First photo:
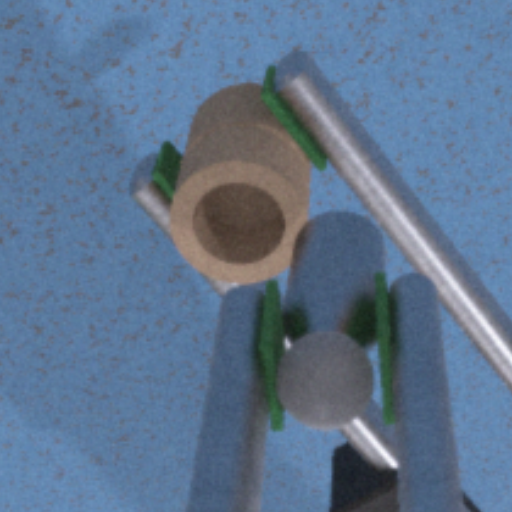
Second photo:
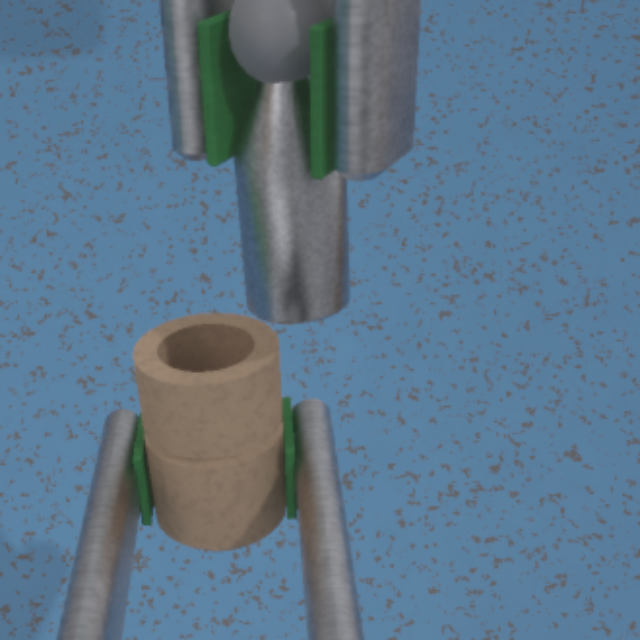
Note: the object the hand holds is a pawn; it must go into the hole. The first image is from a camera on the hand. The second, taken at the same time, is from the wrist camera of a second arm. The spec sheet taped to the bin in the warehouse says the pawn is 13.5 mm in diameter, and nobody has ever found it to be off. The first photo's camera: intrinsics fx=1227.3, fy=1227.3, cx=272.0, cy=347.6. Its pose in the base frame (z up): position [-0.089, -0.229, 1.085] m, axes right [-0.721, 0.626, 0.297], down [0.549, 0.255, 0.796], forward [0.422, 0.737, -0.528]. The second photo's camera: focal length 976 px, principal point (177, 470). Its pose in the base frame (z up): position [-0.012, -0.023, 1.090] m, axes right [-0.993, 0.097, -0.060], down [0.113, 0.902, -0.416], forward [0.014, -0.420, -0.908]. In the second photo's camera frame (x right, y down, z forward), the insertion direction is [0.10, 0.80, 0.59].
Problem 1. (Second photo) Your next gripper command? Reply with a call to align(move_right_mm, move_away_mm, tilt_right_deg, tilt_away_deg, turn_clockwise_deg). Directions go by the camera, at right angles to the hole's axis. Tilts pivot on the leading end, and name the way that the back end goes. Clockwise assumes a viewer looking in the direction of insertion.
align(-13.1, 8.5, 1, -3, 0)
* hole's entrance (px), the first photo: (238, 224)
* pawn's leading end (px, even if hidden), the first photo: (340, 250)
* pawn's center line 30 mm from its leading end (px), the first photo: (327, 364)
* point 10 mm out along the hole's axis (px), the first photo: (233, 257)
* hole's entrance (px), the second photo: (205, 346)
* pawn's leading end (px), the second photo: (298, 303)
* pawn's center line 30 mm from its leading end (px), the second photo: (284, 61)
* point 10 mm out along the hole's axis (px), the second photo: (199, 283)
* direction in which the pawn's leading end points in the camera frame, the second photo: [0.12, 0.83, 0.54]
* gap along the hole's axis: 10 mm
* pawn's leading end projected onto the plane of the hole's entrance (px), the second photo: (300, 370)
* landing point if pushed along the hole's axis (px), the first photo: (340, 217)
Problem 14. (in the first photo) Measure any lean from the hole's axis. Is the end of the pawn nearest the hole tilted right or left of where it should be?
right
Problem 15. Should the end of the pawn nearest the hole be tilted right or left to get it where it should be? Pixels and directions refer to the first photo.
left
